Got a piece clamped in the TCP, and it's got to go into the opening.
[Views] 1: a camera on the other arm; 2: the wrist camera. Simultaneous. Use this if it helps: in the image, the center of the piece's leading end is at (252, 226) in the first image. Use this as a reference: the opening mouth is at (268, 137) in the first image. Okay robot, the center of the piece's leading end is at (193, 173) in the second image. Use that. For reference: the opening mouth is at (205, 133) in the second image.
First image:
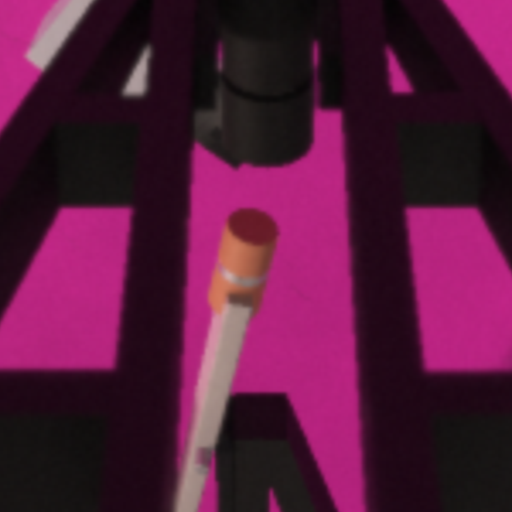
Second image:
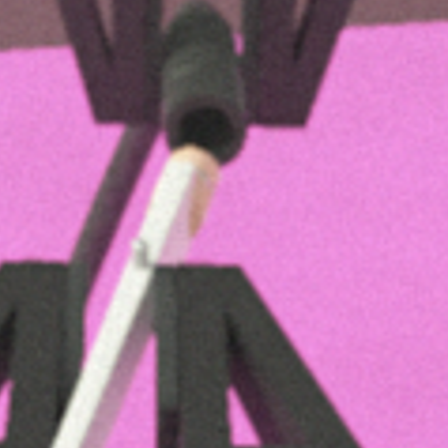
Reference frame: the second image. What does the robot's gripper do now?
Tilt the piece's back end 11 degrees right, pivoting on its leading end. Move the piece 1 mm right. Then push it straight in.
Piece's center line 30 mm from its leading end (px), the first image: (193, 466)
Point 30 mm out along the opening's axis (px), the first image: (269, 393)
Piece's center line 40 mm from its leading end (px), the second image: (96, 407)
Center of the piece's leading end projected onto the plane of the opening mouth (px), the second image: (190, 129)
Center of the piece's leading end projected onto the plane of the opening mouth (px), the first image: (252, 139)
